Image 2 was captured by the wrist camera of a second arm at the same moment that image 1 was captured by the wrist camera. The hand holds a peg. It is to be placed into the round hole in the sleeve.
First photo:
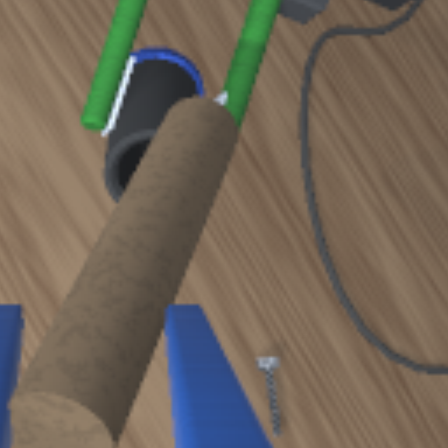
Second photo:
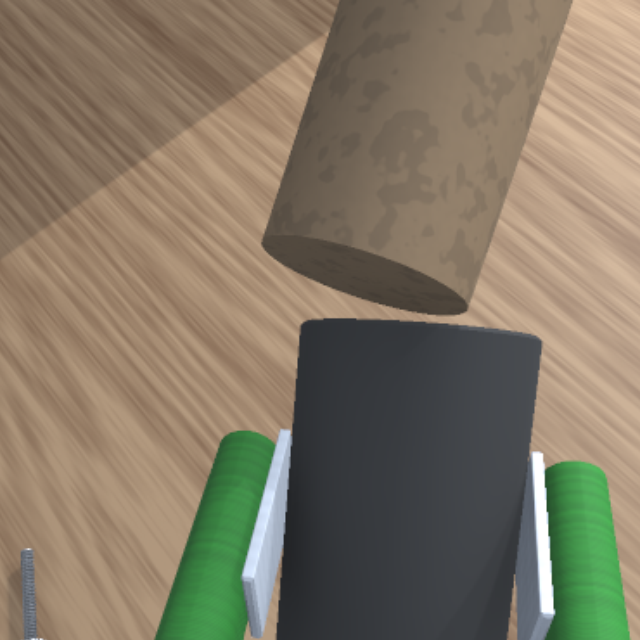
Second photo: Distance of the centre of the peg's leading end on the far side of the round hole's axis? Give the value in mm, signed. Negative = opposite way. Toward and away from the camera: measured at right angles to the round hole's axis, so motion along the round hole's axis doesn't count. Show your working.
The second photo: tip at [363, 278], round hole at [418, 330]
The first photo: tip at [200, 132], round hole at [153, 176]
Let g be the gap along the axis, d the offset away from the second photo's camera, and s the offset to the right in the second photo
s ≈ -5.5 mm
In the second photo it looks 3.9 mm out along the axis: 1.0 g - 0.07 d = 3.9
In the first photo it looks -10.1 mm out along the axis: 0.51 g + 0.81 d - 0.29 s = -10.1
Solving: g = 2.8 mm, d = -16.2 mm
=> -16.2
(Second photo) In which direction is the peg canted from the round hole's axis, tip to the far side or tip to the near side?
near side
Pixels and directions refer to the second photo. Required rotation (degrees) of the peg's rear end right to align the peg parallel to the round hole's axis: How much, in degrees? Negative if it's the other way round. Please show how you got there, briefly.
Tip at [363, 278]
20 mm back along its center line: [442, 41]
If it were straight, that would be at [386, 20]
The difference has a component of 57.7 px right
At about 12.58 px/mm, that's 57.7 / 12.58 = 4.6 mm
Its rear end leans asin(4.6 / 20) = 13° that way, so its tip points left
=> -13
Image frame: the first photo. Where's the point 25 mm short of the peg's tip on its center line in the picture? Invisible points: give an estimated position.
[174, 188]
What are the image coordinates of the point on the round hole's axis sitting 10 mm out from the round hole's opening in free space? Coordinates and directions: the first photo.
[152, 197]
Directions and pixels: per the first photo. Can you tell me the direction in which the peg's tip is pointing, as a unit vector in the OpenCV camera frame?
[0.31, -0.64, 0.71]
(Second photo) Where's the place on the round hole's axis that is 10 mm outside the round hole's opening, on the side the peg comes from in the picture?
[428, 231]
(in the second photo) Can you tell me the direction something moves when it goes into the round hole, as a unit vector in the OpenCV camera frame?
[-0.08, 0.99, 0.13]
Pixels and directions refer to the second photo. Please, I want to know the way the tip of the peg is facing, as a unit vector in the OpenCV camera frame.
[-0.31, 0.95, 0.06]
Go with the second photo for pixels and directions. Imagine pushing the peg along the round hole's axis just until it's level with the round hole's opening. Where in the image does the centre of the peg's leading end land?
[360, 313]
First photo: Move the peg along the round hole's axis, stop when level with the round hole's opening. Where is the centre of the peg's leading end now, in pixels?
[200, 126]
